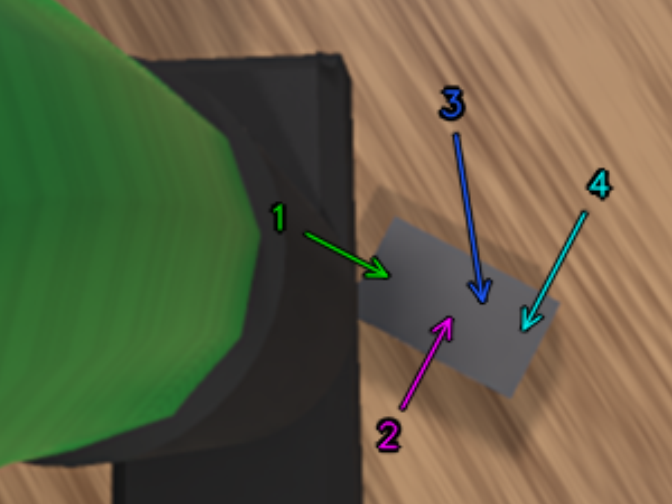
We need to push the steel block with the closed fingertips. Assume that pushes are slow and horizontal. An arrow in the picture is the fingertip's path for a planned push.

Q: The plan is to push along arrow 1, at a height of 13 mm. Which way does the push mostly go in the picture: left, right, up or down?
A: right

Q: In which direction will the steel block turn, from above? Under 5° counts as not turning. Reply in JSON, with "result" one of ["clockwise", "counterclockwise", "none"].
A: {"result": "none"}
